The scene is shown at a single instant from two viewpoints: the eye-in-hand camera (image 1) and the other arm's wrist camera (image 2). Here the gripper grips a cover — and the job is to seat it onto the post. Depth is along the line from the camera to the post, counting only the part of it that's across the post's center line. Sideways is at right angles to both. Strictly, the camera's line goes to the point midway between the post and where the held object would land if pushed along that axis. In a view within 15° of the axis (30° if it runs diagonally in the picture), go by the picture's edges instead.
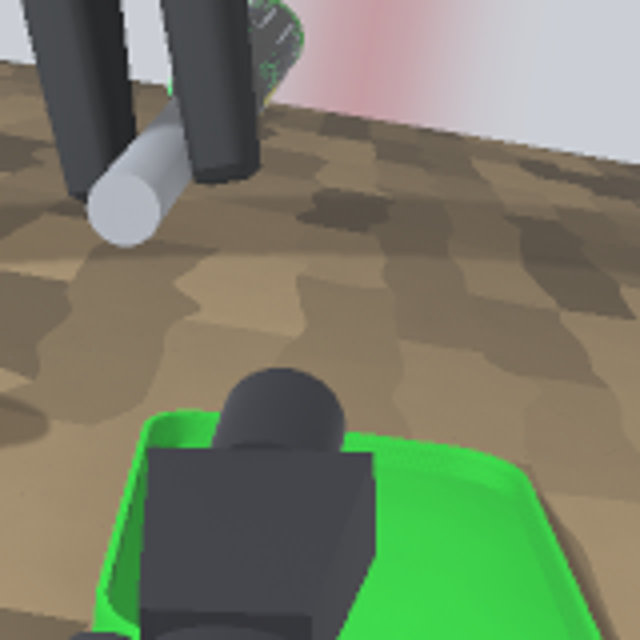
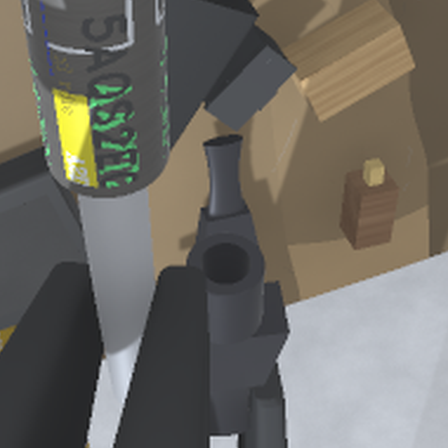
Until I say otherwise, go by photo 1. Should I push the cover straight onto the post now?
Not yet. Move the cover 28.7 mm to the left and 14.2 mm toward the viewer. Then push it straight on.
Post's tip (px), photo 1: (123, 209)
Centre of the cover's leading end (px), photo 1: (283, 422)
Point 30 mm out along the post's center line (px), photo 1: (51, 301)
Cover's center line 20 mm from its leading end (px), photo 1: (262, 507)
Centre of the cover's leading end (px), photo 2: (225, 263)
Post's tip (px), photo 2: (138, 386)
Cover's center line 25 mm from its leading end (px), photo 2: (225, 328)
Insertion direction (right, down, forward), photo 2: [0.06, -0.78, -0.62]
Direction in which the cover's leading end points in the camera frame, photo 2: [0.05, -0.76, -0.65]
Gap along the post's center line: 2.0 mm
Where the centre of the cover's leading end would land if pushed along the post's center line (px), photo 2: (225, 257)
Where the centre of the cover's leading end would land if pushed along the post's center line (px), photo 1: (286, 415)
